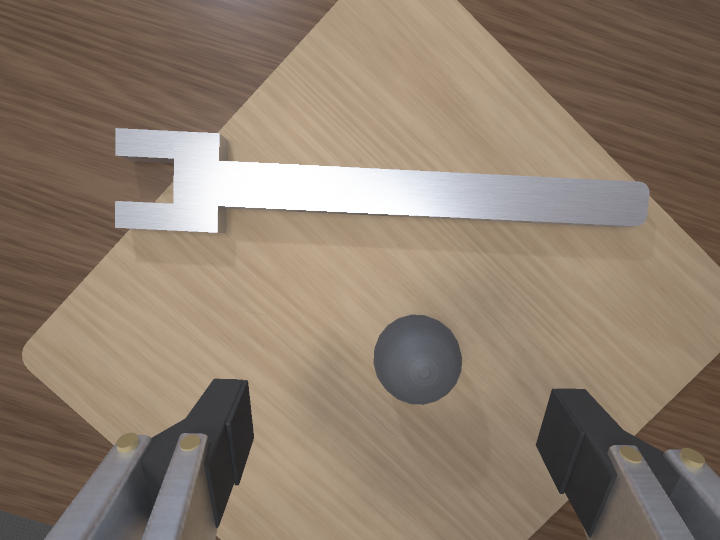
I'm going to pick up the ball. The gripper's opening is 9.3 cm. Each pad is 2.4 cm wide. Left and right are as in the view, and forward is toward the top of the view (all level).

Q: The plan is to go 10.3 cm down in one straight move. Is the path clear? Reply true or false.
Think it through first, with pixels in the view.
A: Path of the gripper's tip: (397, 413) to (379, 336)
Height above the table: 10.0 cm to -0.3 cm
After 9.7 cm, a finger hits the table at (281, 353).
Answer: false
